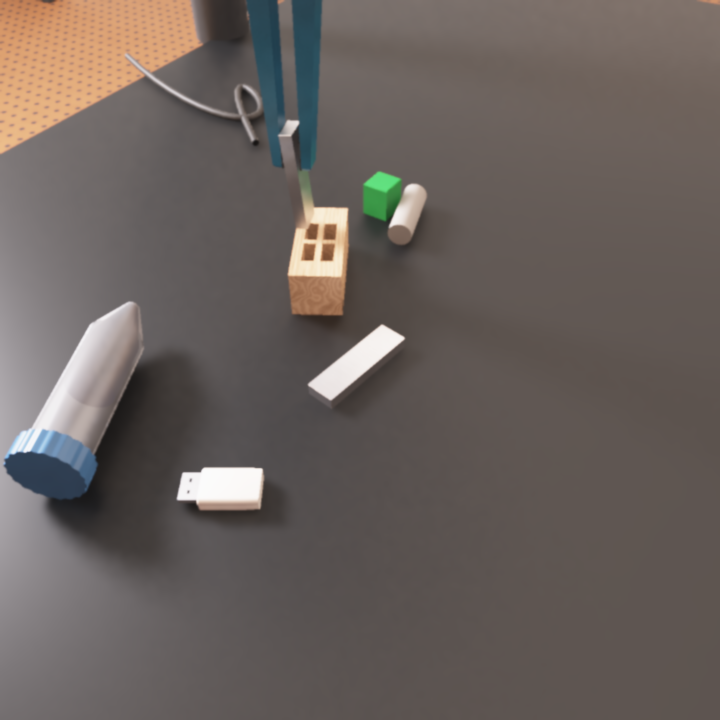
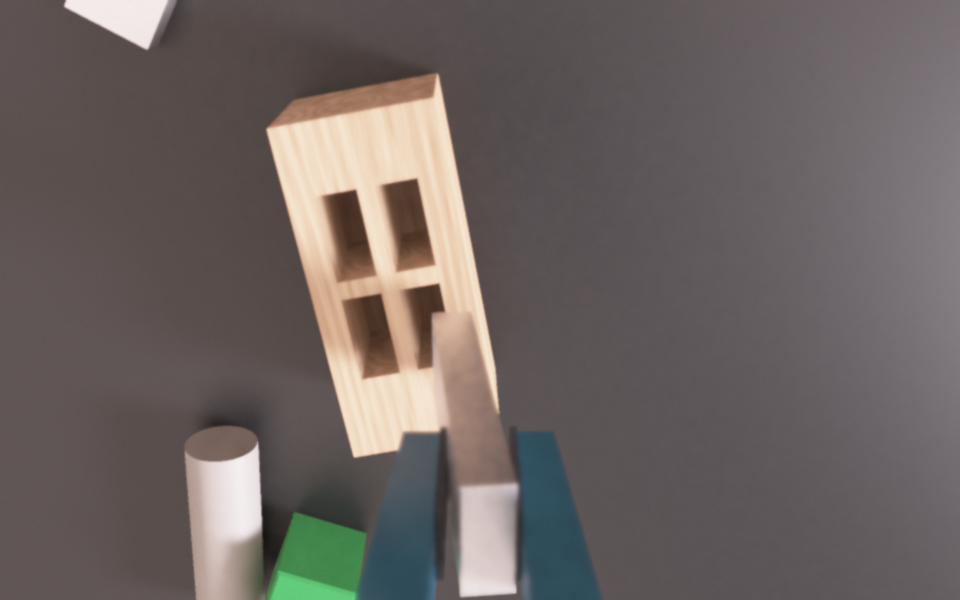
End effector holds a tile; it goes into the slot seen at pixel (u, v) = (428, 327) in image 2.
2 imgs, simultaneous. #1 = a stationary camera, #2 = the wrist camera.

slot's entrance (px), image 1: [311, 231]
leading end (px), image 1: [305, 221]
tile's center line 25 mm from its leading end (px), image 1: [298, 183]
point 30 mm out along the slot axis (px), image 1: [308, 186]
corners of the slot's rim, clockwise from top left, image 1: [306, 223], [319, 223], [316, 239], [304, 239]
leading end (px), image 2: [452, 352]
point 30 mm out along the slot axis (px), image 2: [422, 404]
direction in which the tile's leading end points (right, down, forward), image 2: [-0.10, -0.36, 0.93]
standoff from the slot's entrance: 4.4 mm
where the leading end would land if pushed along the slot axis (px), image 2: [452, 342]
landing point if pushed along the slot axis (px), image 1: [306, 227]
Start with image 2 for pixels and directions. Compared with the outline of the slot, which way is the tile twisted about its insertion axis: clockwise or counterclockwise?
It's twisted clockwise.
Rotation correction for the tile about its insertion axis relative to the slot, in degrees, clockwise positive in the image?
-10.3
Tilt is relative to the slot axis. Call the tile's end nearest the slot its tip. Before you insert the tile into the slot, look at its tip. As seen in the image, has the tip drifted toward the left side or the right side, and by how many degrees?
The left side, 4.7 degrees
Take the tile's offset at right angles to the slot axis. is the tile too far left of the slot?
no
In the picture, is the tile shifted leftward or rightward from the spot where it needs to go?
It's shifted rightward.
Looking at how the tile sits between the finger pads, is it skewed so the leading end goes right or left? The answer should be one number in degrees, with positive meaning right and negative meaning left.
-5.9
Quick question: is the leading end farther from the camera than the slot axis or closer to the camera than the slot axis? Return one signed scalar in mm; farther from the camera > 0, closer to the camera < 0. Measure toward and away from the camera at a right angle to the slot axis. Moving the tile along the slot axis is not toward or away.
2.9
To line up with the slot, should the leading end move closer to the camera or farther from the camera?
closer
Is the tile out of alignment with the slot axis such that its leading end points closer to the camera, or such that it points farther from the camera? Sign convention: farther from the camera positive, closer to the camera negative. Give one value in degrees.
1.2
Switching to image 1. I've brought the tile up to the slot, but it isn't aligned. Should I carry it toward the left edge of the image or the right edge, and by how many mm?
The right edge, 3.1 mm
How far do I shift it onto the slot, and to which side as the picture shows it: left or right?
3.1 mm to the right
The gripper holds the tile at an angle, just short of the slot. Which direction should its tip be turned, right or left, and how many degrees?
Left, 4.8 degrees
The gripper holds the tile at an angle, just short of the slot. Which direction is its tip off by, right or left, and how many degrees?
Right, 4.8 degrees
